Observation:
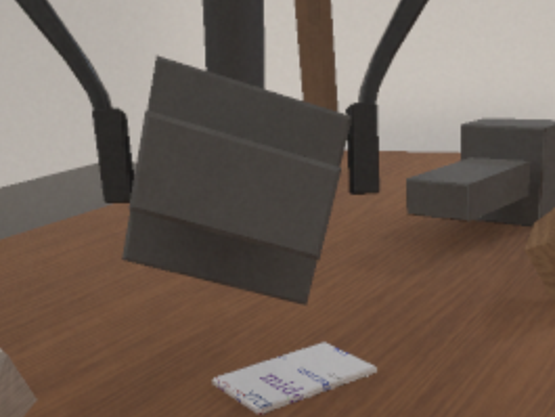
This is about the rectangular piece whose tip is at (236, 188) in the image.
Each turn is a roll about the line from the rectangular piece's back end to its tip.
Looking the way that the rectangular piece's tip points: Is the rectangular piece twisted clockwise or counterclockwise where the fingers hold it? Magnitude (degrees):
counterclockwise, 17°
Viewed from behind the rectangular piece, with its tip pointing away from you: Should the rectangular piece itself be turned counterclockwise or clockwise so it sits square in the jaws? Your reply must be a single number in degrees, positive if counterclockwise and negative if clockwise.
-17
